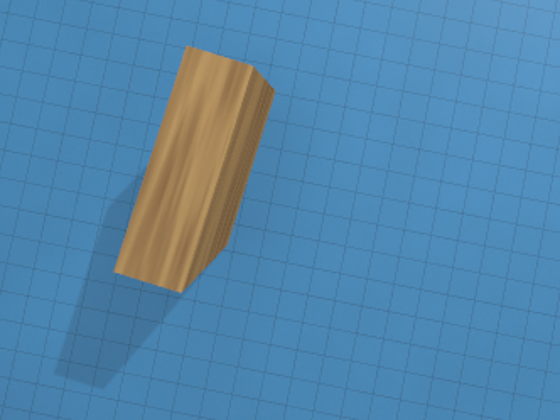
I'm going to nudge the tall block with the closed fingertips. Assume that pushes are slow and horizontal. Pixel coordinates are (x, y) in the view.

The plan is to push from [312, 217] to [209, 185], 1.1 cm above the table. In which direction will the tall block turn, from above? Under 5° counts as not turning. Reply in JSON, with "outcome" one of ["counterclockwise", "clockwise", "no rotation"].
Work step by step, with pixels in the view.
In the view, it goes mostly left.
The center of mass is at [210, 163]. Projected to the push's height, it's at [224, 161].
The push's line passes below the center of mass.
Pushing left, below the center of mass, turns it clockwise.
Answer: {"outcome": "clockwise"}
